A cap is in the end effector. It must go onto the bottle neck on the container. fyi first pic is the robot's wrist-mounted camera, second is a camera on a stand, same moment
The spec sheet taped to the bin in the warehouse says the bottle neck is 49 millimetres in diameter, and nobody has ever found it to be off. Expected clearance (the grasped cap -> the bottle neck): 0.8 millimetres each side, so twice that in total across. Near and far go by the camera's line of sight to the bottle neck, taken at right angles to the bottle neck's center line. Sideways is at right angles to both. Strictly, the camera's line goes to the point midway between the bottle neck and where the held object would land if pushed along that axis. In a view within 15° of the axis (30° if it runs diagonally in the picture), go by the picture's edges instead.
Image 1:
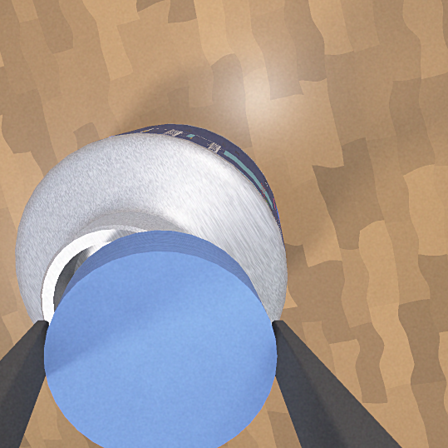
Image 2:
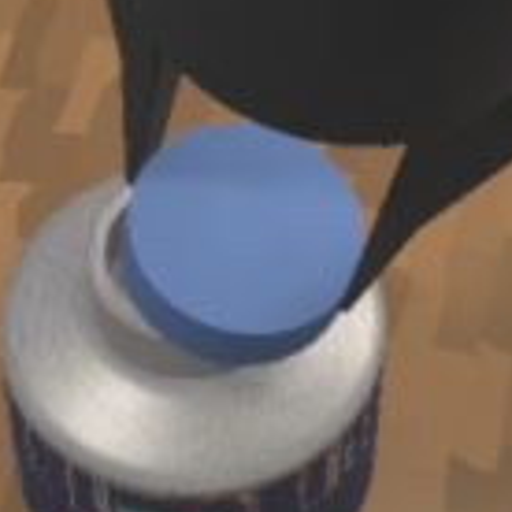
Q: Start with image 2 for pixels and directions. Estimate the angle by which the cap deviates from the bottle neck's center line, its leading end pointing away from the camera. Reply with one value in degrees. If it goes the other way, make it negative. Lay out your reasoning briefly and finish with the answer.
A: Leading end at (235, 259)
10 mm back along its center line: (242, 238)
If it were straight, that would be at (235, 234)
The difference has a component of 4.0 px closer to the camera
At about 3.68 px/mm, that's 4.0 / 3.68 = 1.1 mm
Its tail end leans asin(1.1 / 10) = 6° that way, so its leading end points farther from the camera
Answer: 6

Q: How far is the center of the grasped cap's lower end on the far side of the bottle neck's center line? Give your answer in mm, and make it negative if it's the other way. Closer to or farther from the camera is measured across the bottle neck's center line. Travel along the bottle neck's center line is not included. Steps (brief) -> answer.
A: Image 2: leading end at (235, 259), bottle neck at (190, 249)
Image 1: leading end at (160, 327), bottle neck at (120, 310)
Let g be the gap along the axis, d the offset away from image 2's camera, and s the offset to the right in image 2
s ≈ 10.3 mm
In image 2 it looks -2.6 mm out along the axis: 0.56 g + 0.83 d - 0.01 s = -2.6
In image 1 it looks -1.9 mm out along the axis: 0.49 g - 0.42 d - 0.76 s = -1.9
Solving: g = 6.0 mm, d = -7.1 mm
Answer: -7.1

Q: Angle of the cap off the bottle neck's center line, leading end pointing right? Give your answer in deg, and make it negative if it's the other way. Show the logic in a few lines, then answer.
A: Leading end at (235, 259)
10 mm back along its center line: (242, 238)
If it were straight, that would be at (235, 234)
The difference has a component of 7.0 px right
At about 4.43 px/mm, that's 7.0 / 4.43 = 1.6 mm
Its tail end leans asin(1.6 / 10) = 9° that way, so its leading end points left
Answer: -9

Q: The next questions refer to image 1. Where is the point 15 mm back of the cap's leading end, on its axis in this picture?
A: (160, 358)

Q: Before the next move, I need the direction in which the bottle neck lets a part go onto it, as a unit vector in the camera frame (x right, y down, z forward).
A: [0.19, -0.22, 0.96]

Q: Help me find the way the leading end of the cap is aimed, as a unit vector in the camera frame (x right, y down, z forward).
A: [0.00, -0.24, 0.97]

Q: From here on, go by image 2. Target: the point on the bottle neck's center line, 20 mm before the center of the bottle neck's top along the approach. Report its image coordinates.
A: (189, 199)

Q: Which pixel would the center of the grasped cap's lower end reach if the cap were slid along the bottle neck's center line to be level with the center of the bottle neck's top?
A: (235, 274)

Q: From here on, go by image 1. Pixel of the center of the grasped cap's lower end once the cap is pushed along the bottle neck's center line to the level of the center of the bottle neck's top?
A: (164, 317)

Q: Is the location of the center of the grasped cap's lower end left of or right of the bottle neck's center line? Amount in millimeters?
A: Right, 11.6 mm
